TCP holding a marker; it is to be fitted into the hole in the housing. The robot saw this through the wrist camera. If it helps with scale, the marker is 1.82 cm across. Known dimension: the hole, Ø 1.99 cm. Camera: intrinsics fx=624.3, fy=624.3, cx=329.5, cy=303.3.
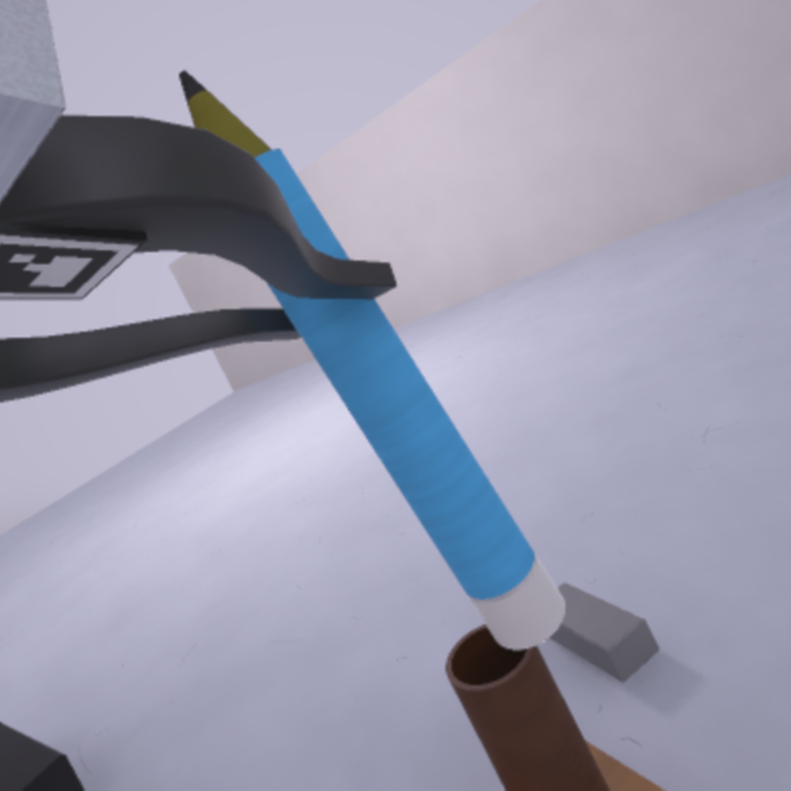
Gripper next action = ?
Tilt the marker's top 6° right and 2° away from the camera, pivoting on its leading end. Move the marker 0.012 m left and 0.007 m away from the camera. Then push it straight in.

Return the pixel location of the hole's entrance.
[488, 653]

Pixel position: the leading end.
[530, 620]

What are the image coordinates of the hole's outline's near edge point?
[499, 679]

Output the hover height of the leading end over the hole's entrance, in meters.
0.007 m

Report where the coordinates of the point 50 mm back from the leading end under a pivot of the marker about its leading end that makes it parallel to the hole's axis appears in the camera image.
[433, 428]

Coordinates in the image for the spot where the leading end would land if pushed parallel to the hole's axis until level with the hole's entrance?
[544, 648]
